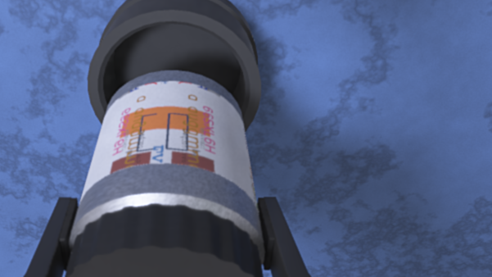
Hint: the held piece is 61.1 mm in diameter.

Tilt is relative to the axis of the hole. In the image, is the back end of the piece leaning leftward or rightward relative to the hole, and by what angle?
Rightward, 2.5°
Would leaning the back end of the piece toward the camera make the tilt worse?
No
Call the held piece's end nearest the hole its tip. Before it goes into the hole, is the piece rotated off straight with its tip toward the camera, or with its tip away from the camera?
It's rotated with its tip toward the camera.
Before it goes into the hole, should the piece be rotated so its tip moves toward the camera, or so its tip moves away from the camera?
It should be rotated so its tip moves away from the camera.
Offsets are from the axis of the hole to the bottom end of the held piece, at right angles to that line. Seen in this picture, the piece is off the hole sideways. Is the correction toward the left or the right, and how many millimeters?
Toward the left, 2.2 mm
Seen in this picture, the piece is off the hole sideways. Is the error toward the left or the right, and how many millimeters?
Toward the right, 2.2 mm
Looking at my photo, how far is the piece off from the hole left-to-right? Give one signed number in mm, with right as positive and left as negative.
+2.2 mm
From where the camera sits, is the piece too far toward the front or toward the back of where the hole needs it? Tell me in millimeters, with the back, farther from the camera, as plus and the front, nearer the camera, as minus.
+7.9 mm
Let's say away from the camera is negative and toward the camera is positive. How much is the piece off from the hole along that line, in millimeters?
-7.9 mm
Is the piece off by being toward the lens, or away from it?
Away from the lens, 7.9 mm.
